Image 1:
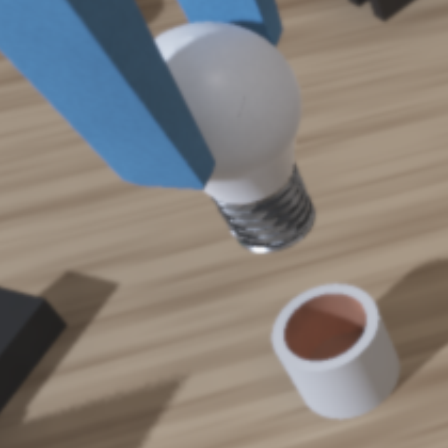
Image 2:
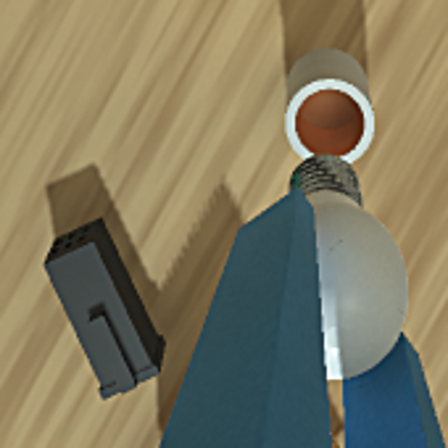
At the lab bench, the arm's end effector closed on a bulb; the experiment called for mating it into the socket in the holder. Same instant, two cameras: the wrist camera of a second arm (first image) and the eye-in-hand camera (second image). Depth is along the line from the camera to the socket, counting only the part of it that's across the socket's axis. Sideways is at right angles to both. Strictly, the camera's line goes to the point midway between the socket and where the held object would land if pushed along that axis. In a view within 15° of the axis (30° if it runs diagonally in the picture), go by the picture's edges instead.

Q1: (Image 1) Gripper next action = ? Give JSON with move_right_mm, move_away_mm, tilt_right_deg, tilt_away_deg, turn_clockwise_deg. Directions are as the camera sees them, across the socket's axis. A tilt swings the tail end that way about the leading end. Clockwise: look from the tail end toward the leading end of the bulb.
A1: {"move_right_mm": -0.3, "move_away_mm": -2.1, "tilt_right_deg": 0, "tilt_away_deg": 1, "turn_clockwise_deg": 0}
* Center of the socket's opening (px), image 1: x=325, y=326
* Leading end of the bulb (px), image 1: x=275, y=222
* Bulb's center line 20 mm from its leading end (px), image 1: x=229, y=130
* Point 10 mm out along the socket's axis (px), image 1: x=307, y=291
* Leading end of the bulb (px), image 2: x=323, y=187
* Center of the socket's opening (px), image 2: x=329, y=123
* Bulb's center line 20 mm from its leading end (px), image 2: x=330, y=262
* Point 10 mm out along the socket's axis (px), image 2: x=331, y=149
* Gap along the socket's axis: 24.7 mm
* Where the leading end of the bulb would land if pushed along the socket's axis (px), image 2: x=319, y=118
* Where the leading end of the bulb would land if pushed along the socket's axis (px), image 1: x=323, y=316
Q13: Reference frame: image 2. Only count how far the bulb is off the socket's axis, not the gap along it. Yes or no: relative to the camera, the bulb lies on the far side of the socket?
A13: No
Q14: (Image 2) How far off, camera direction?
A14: 1.0 mm too close to the camera.
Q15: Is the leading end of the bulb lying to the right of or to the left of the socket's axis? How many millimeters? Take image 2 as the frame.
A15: 1.8 mm left
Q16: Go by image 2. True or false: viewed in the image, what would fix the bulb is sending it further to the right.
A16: True
